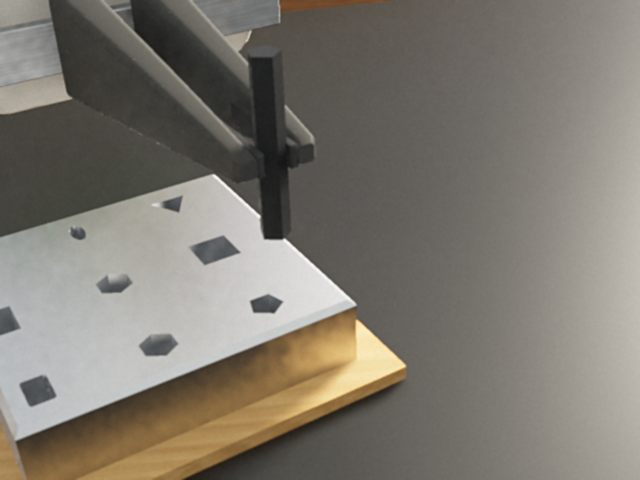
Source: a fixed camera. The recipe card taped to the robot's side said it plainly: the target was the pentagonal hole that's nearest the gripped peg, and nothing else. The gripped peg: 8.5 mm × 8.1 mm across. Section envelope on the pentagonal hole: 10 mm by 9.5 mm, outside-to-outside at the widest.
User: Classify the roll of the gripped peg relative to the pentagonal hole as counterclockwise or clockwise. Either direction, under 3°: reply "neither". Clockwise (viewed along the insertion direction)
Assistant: neither

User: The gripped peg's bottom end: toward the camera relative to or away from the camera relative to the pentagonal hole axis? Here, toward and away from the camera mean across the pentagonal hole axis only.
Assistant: away

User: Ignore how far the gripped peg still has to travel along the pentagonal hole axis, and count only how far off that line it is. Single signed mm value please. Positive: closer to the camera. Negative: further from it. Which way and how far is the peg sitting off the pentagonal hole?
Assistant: -1.5

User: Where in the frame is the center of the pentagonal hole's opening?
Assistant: (265, 304)

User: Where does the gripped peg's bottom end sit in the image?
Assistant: (275, 233)

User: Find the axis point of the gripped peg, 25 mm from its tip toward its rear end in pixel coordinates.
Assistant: (269, 150)

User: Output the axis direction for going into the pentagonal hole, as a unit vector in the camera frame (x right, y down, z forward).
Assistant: [0.03, 0.84, 0.54]

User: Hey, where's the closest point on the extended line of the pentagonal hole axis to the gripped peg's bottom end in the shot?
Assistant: (260, 237)

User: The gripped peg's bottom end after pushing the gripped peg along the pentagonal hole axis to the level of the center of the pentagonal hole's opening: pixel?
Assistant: (279, 300)
